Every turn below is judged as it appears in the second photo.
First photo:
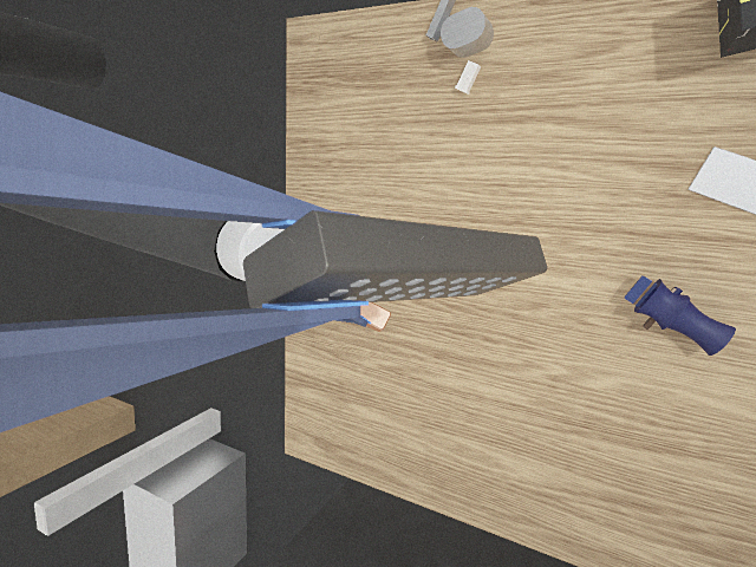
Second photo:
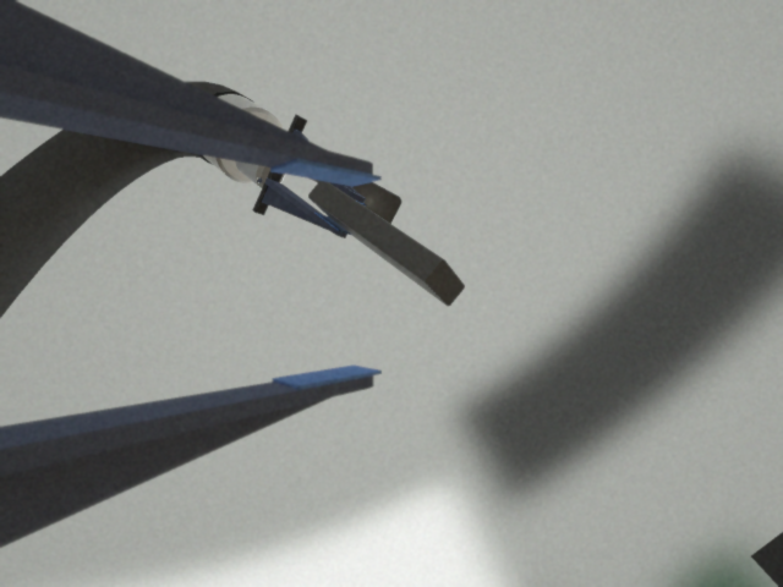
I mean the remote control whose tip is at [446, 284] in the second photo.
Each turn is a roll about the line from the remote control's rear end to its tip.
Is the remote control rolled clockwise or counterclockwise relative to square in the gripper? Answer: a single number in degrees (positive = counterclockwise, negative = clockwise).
-18

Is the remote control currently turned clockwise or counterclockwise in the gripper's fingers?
clockwise
